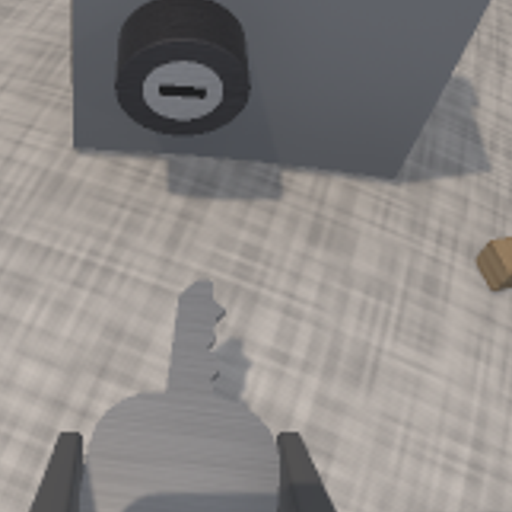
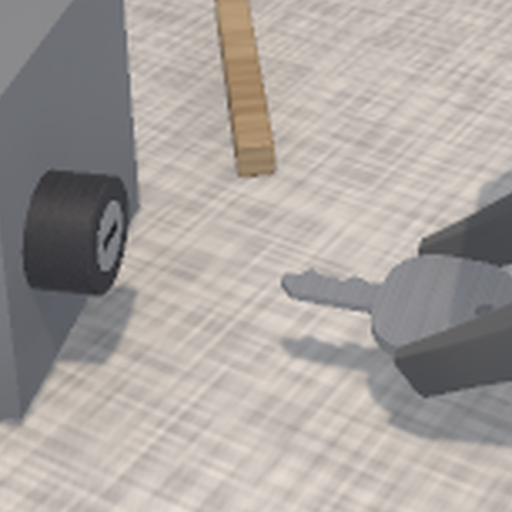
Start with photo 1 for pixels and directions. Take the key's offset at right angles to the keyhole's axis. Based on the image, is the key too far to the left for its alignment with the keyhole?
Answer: No

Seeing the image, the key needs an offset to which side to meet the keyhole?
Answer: The left

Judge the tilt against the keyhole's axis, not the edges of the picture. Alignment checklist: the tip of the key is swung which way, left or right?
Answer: right

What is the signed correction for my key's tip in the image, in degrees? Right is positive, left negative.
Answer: -7°

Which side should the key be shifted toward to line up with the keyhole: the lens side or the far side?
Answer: the lens side

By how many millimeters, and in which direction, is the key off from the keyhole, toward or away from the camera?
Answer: 9.7 mm away from the camera
